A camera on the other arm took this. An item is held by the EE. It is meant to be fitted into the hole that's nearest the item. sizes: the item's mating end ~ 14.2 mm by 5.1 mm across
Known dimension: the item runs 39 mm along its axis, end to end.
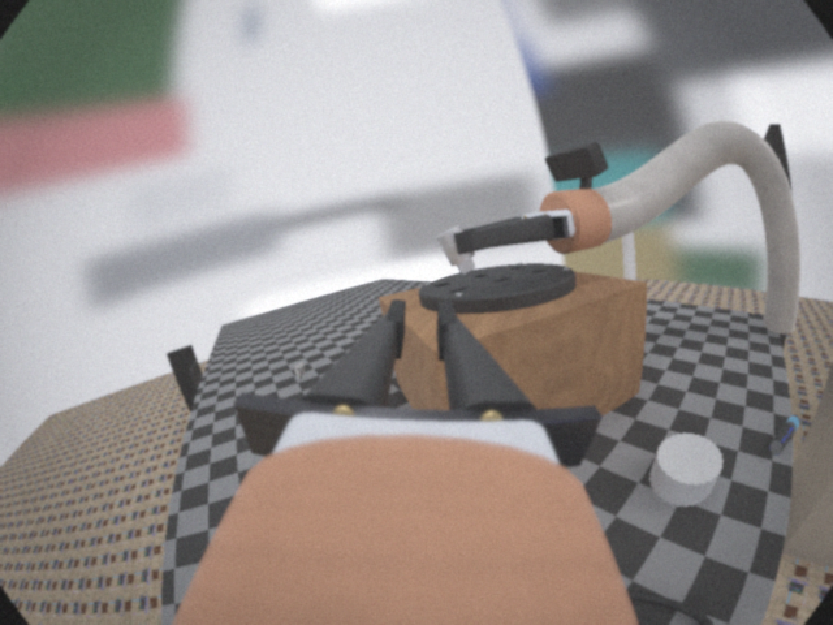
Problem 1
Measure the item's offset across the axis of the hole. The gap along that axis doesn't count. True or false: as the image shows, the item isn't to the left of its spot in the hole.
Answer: True
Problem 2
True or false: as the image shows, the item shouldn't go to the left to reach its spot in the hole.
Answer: False
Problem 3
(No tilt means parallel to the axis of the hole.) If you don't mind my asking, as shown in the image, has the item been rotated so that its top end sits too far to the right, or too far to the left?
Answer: Its top end sits 18° too far to the left.
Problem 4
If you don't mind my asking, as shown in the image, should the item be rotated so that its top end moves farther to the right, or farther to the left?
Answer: Its top end should move 18° farther to the right.
